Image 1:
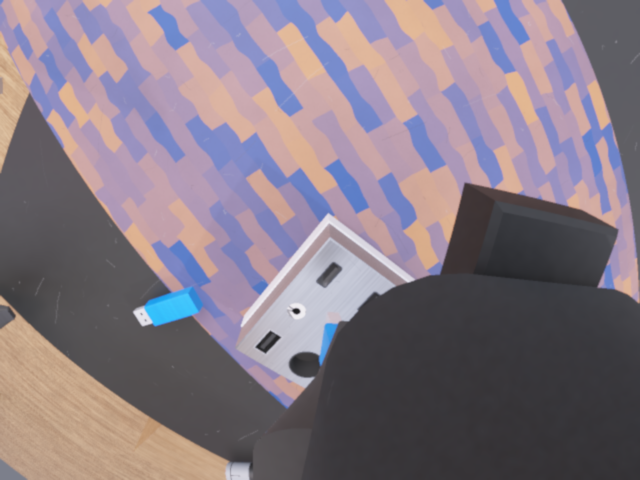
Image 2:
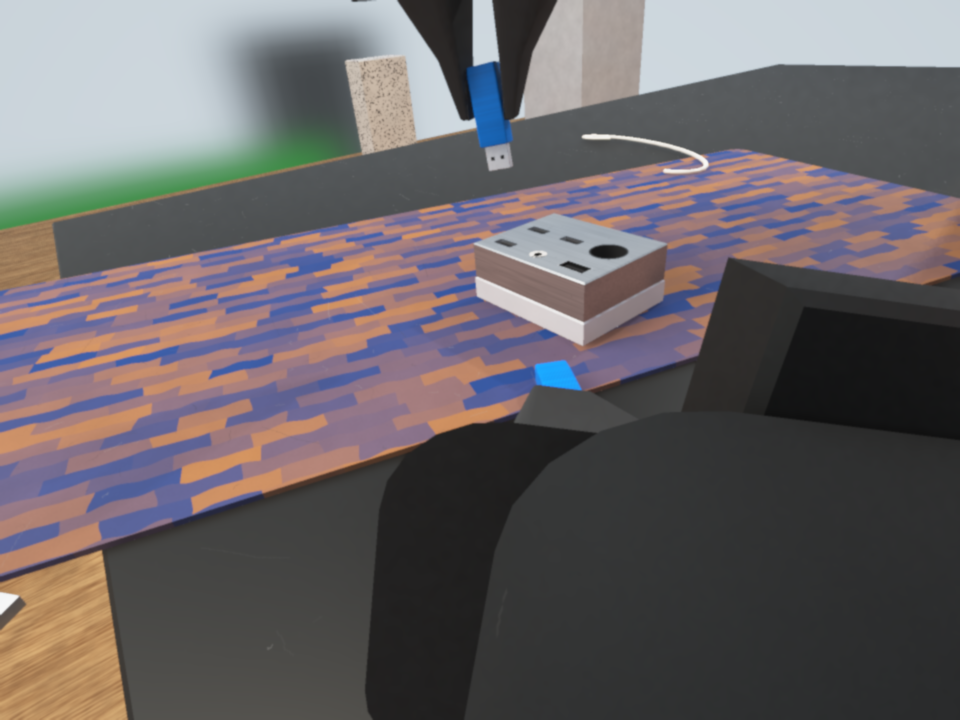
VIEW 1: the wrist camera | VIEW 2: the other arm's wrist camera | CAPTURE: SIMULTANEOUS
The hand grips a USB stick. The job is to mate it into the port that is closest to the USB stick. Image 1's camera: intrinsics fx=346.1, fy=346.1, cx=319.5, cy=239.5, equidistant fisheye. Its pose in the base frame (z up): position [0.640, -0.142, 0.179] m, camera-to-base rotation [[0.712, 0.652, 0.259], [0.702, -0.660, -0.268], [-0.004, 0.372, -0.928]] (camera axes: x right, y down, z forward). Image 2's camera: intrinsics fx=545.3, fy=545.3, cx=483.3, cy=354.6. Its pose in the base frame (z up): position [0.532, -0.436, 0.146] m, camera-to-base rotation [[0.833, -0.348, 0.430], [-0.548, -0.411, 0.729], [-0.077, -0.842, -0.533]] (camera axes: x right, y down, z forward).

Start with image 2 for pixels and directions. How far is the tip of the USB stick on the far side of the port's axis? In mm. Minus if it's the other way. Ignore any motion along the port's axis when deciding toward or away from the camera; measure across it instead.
-0.2

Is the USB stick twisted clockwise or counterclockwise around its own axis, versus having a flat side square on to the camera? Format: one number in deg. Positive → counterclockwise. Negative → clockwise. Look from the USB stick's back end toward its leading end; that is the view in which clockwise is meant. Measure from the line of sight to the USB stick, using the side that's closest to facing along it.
-20

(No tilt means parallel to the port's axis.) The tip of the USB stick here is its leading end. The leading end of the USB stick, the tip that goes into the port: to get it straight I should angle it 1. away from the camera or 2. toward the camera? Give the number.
1

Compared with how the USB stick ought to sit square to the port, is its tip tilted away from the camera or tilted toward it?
Toward it

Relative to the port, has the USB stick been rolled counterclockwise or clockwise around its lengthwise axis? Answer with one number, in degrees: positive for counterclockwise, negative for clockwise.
30

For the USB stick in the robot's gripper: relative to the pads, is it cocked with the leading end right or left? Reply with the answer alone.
Right

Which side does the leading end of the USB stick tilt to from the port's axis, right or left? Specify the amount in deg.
Right, 7 degrees

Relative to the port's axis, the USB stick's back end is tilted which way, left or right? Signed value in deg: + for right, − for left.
-7

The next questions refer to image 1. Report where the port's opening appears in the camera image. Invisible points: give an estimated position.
x=329, y=275

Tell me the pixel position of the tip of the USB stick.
x=330, y=326

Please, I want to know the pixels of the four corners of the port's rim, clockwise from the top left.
x=333, y=262, x=341, y=268, x=325, y=287, x=316, y=281

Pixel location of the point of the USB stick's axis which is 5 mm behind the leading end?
x=332, y=333

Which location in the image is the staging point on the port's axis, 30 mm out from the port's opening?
x=330, y=310

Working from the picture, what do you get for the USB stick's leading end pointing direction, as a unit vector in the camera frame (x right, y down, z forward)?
[-0.13, -0.22, 0.97]

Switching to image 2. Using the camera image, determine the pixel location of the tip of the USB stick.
x=501, y=168

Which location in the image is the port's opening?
x=505, y=243

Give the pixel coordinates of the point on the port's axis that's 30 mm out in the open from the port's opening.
x=502, y=189

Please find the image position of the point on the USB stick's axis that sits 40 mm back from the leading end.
x=486, y=85

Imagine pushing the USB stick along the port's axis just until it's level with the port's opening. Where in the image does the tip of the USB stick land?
x=505, y=243

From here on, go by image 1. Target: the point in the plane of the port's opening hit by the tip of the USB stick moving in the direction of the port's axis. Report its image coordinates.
x=328, y=274

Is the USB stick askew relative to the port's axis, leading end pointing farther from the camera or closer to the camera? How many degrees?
Farther, 8 degrees

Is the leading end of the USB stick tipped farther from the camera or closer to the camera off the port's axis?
Farther
